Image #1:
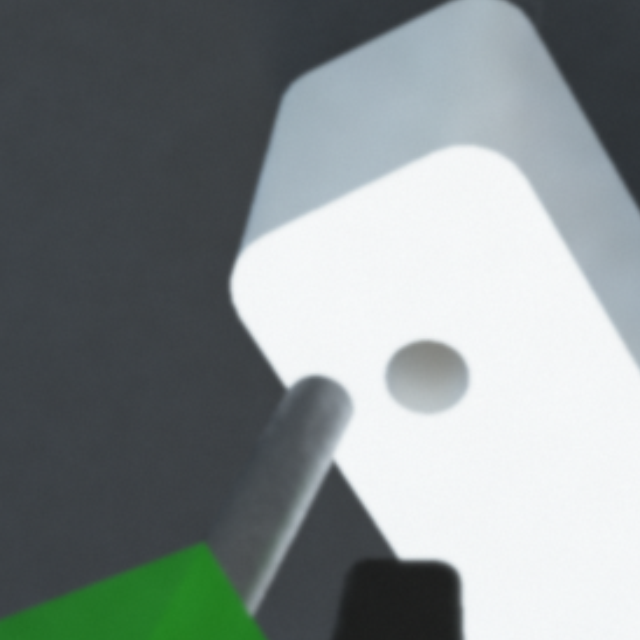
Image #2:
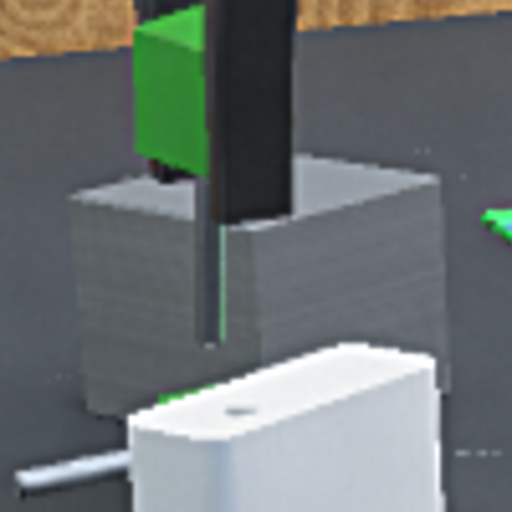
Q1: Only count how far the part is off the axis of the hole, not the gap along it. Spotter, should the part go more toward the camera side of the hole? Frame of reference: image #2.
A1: No
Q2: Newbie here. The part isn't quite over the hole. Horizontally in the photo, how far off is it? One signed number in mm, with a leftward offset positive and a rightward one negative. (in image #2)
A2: +3.9 mm
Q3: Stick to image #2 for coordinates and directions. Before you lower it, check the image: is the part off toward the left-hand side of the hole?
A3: Yes
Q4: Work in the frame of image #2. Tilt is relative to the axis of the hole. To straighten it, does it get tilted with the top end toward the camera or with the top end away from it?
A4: Top away
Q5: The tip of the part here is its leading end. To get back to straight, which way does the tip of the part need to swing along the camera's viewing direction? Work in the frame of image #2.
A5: Toward the camera
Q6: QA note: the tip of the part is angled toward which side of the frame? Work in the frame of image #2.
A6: Left
